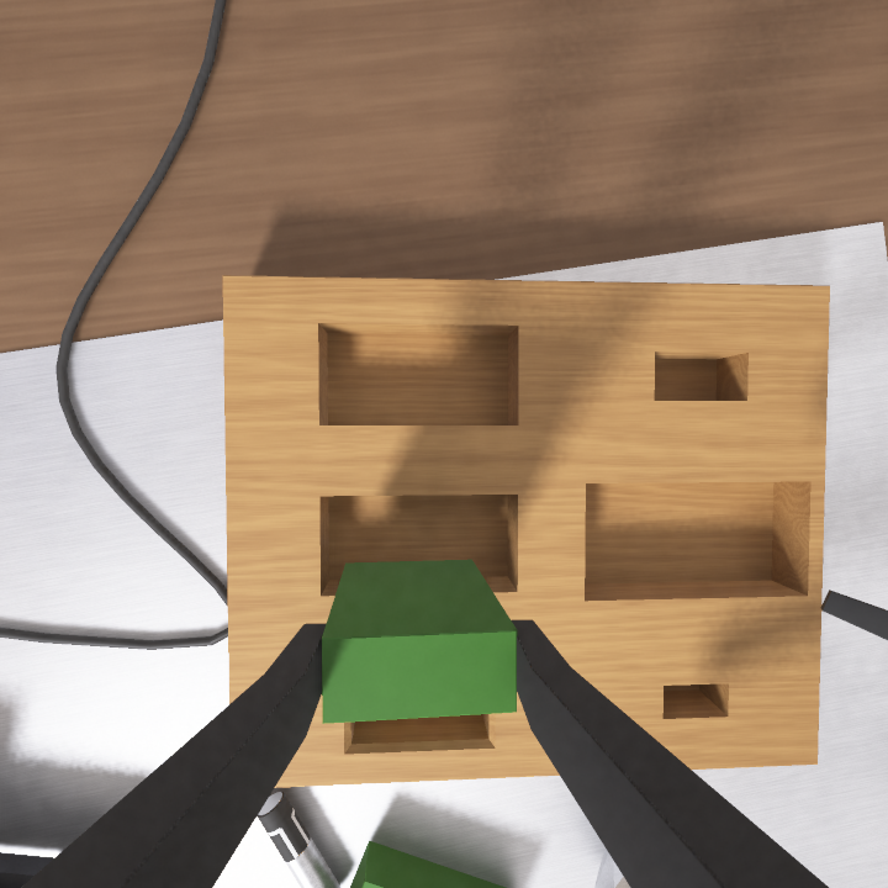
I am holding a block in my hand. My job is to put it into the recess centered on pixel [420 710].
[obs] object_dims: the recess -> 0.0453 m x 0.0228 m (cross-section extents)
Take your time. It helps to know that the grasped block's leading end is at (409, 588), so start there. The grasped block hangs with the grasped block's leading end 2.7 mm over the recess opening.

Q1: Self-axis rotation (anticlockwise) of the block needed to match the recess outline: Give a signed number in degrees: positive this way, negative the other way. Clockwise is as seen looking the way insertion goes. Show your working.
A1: Across its leading end, its midline runs from (345, 590) to (471, 586)
Matched to the recess, that would run from (345, 590) to (471, 586)
So it's rolled about 0°
=> 0
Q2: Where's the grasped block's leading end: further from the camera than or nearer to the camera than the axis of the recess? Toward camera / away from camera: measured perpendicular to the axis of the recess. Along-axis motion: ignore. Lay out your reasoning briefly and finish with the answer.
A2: Leading end at (409, 588), recess at (420, 710)
Gap along the axis ≈ 2.7 mm
Pushed straight in, it lands at (409, 585)
Its miss has a component of 125.5 px nearer to the camera
Scale that way ≈ 3.05 px/mm
Offset = 125.5 / 3.05 = 41.1 mm
=> Nearer
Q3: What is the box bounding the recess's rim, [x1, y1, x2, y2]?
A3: [350, 674, 489, 747]
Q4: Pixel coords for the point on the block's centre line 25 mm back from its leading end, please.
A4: (413, 616)
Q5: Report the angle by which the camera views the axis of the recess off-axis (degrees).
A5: 29
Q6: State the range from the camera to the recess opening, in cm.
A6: 19.2 cm
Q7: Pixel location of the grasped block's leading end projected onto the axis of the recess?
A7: (420, 715)
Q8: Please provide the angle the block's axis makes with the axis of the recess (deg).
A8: 2
